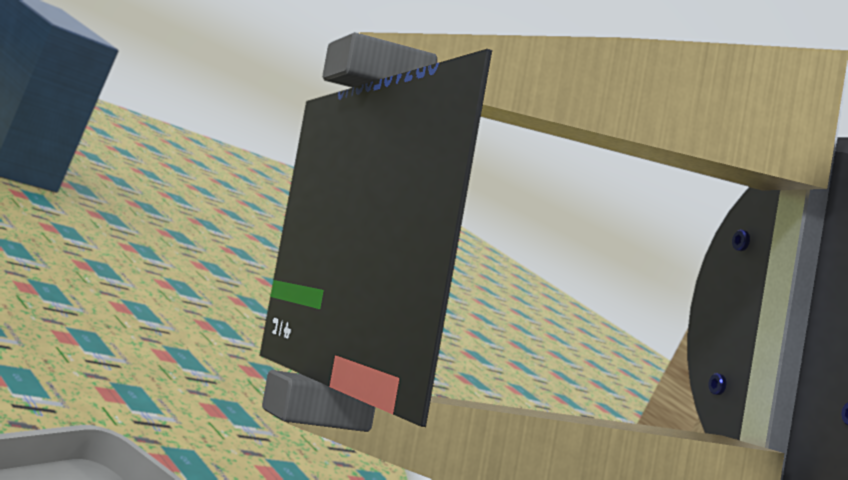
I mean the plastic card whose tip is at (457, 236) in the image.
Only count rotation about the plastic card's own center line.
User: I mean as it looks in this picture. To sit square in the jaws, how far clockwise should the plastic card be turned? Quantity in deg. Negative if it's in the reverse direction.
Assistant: 0
